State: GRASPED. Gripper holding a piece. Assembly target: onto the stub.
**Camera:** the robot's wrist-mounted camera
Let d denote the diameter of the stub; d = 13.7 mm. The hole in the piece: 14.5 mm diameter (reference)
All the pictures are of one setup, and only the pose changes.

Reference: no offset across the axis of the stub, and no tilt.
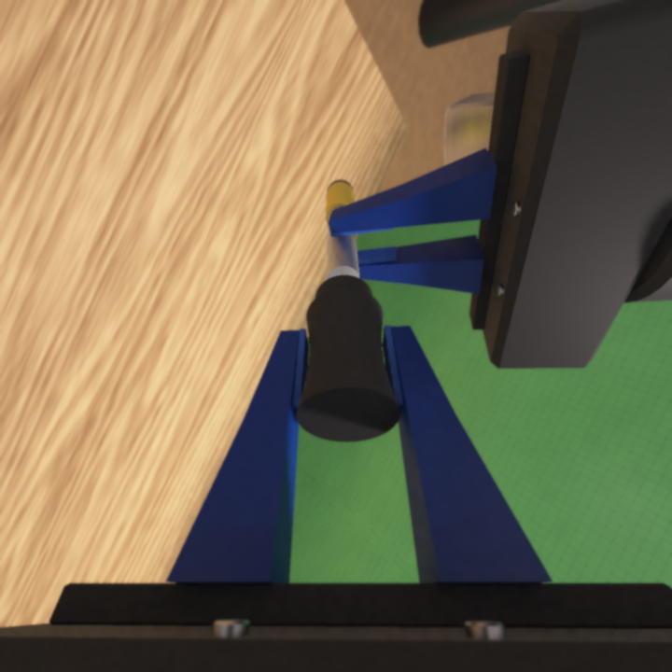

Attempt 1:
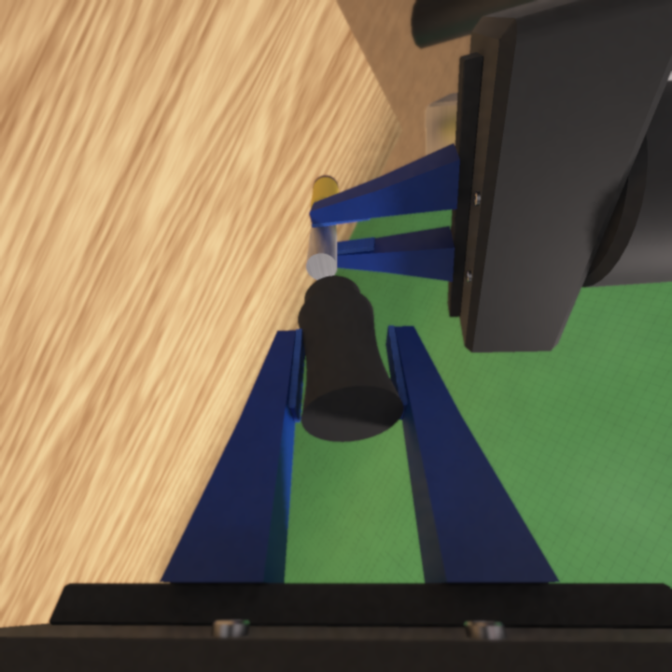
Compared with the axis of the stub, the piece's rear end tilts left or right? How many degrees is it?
6° right
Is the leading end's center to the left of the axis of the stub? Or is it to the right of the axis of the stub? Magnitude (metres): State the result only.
0.0050 m right
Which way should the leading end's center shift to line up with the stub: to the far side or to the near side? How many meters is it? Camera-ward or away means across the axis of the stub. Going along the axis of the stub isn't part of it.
0.0007 m to the far side
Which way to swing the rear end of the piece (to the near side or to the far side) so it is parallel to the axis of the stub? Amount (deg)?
1° to the far side

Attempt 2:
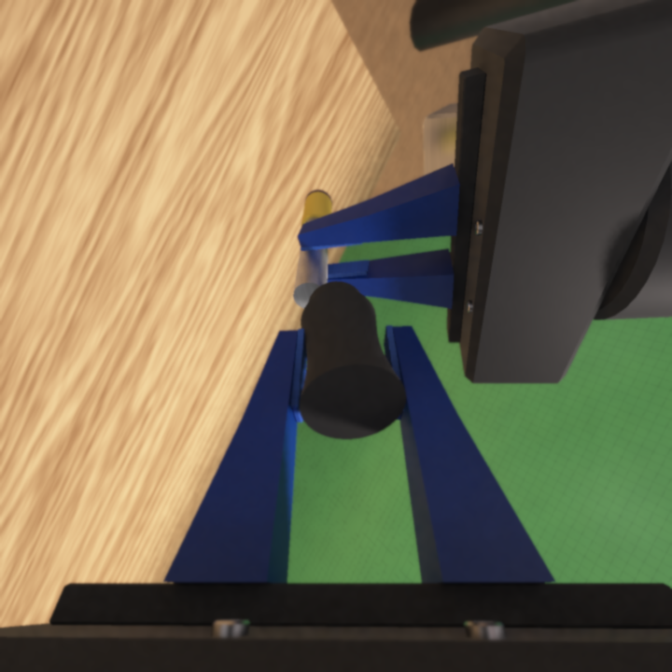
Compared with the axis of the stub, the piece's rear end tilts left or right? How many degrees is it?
4° right
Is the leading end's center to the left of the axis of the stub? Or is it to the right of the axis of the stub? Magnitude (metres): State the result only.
0.0105 m right
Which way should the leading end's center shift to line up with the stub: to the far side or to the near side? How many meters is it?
0.0006 m to the far side
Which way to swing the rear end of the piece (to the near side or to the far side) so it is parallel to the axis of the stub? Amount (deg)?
10° to the far side

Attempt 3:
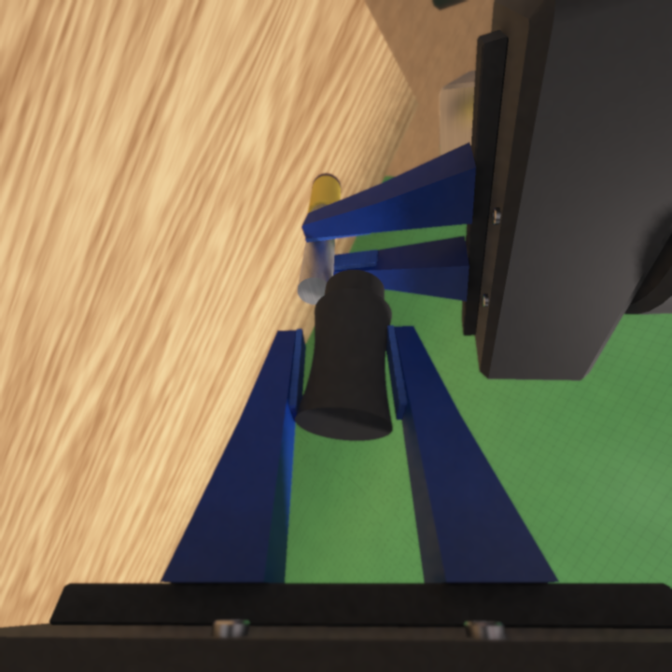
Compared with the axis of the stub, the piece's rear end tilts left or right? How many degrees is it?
4° left
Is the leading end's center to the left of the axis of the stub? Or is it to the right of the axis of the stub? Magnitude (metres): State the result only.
0.0153 m right
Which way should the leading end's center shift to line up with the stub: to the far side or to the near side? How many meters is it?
0.0038 m to the far side
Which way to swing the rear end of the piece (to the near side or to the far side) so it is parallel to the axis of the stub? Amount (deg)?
7° to the near side

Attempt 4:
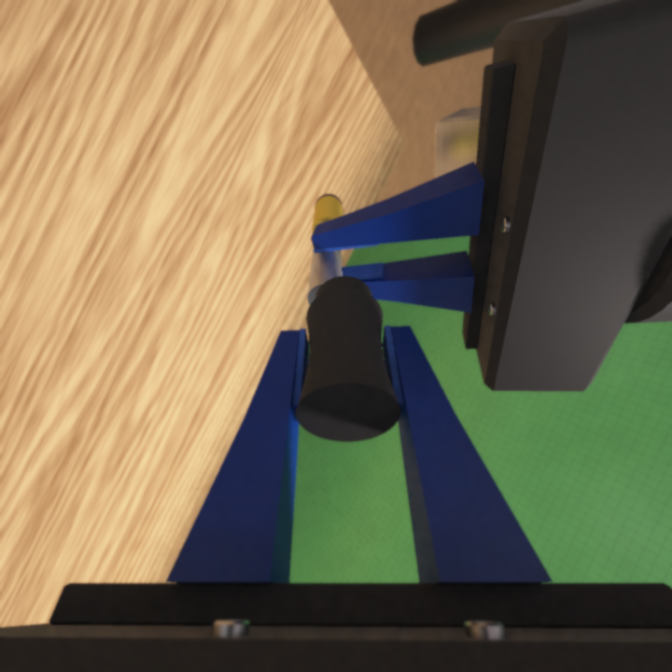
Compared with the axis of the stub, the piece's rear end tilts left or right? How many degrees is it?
0°
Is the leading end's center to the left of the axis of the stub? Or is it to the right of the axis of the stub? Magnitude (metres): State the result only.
0.0073 m right
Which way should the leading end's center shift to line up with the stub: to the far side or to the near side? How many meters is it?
0.0002 m to the far side
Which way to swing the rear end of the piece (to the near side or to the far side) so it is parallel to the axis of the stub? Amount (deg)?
0°

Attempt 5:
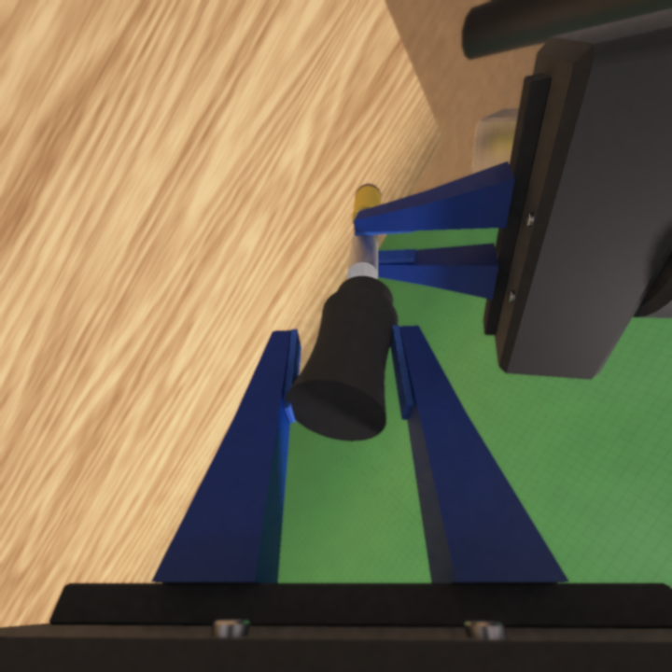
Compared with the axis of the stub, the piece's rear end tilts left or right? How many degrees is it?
7° left
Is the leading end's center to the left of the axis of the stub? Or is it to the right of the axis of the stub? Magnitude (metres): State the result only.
0.0013 m right
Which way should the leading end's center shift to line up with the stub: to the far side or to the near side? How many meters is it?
0.0039 m to the far side
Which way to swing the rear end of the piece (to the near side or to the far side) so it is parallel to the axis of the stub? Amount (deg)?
1° to the far side
